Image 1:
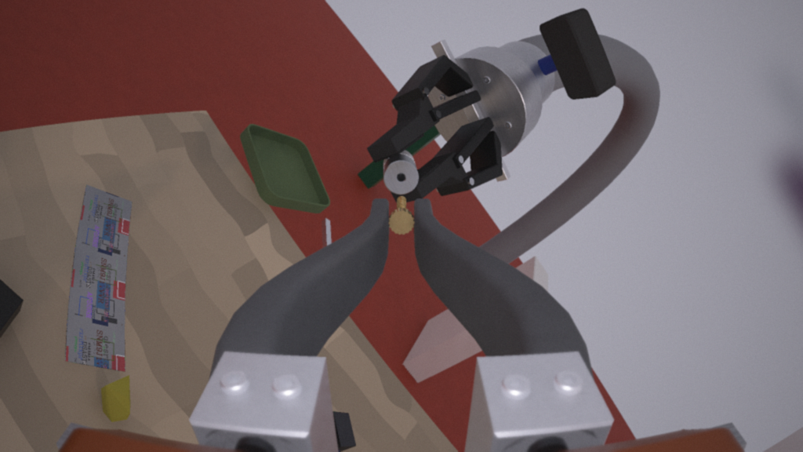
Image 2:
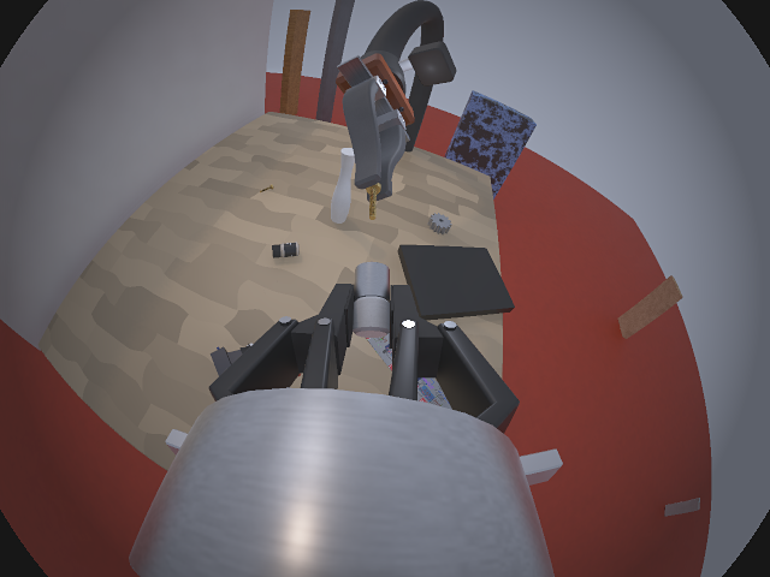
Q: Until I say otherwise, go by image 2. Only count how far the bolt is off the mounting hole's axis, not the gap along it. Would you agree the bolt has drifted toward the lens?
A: No
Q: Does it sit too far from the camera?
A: Yes.
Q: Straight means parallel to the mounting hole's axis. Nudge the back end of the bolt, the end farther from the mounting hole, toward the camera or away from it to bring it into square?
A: Toward the camera
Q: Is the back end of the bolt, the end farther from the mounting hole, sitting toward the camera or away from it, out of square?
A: Away from it
